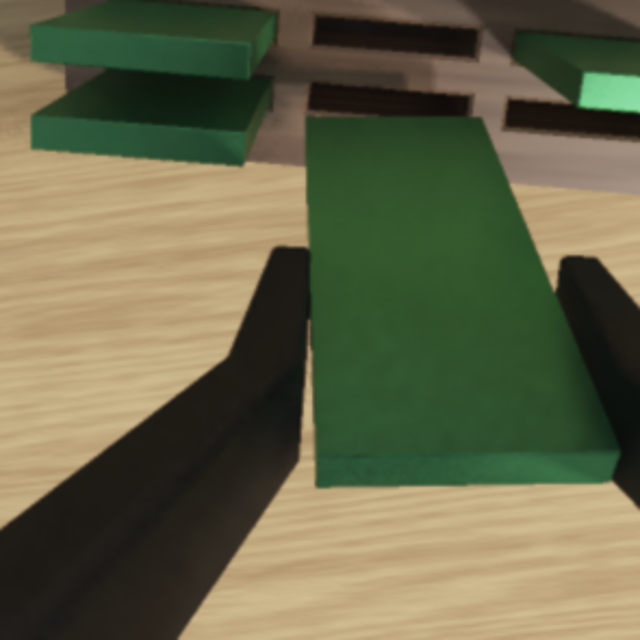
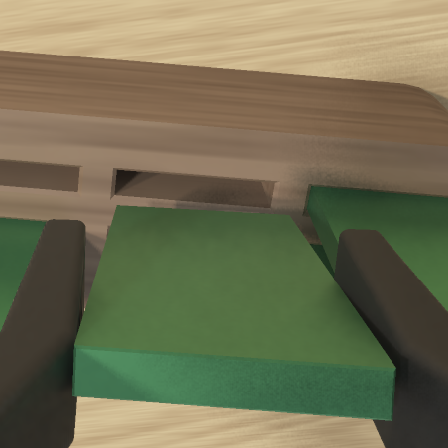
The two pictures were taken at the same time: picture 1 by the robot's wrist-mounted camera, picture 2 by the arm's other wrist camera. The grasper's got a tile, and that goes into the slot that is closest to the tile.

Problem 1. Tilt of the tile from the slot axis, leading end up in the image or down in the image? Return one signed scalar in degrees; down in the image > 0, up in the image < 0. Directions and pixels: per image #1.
-17
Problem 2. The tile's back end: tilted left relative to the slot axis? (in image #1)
no
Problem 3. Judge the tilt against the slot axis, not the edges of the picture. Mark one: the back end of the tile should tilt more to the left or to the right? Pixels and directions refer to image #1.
left
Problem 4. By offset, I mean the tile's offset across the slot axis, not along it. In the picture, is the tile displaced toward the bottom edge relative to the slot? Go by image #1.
Yes
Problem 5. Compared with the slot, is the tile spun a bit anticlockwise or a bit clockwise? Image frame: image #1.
anticlockwise
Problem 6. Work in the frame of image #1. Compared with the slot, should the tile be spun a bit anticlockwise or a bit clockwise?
clockwise
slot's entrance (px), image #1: (388, 103)
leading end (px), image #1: (392, 128)
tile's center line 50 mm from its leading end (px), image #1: (458, 431)
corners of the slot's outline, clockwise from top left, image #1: (308, 82), (470, 96), (467, 124), (306, 111)
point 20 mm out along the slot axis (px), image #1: (397, 136)
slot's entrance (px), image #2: (194, 191)
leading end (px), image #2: (201, 224)
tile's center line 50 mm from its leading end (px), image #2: (227, 363)
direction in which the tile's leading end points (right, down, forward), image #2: [0.09, -0.06, 0.99]
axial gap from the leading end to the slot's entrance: 11.9 mm
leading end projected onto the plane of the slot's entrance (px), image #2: (194, 185)
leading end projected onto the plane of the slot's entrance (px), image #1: (387, 109)
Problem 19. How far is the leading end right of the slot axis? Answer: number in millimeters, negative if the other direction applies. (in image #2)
0.3
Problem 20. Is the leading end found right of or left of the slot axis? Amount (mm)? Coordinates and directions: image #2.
right, 0.3 mm
